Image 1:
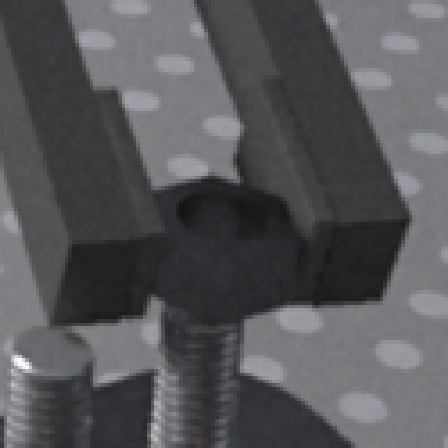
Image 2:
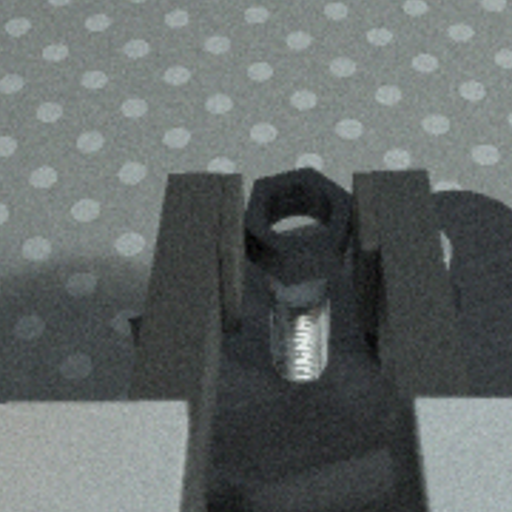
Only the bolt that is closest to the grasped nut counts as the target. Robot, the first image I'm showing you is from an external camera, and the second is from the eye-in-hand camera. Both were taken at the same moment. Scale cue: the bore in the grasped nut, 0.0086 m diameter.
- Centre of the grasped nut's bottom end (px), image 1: [217, 280]
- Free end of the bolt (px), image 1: [203, 303]
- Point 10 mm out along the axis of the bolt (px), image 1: [210, 209]
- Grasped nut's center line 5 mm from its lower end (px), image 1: [221, 233]
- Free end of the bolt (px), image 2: [299, 280]
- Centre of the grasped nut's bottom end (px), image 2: [298, 242]
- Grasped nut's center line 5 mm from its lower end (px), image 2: [298, 218]
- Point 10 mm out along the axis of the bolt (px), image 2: [298, 234]
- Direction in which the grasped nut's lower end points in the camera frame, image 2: [0.02, 0.59, 0.81]
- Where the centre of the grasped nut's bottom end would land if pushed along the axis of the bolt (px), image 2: [298, 262]
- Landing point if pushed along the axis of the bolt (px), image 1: [214, 321]
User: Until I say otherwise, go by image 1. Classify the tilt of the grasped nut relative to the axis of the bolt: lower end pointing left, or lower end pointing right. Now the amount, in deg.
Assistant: 0 deg
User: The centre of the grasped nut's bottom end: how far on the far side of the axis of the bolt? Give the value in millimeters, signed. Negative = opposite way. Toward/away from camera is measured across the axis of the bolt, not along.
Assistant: -2.7
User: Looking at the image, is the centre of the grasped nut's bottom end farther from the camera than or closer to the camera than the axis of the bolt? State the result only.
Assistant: Closer
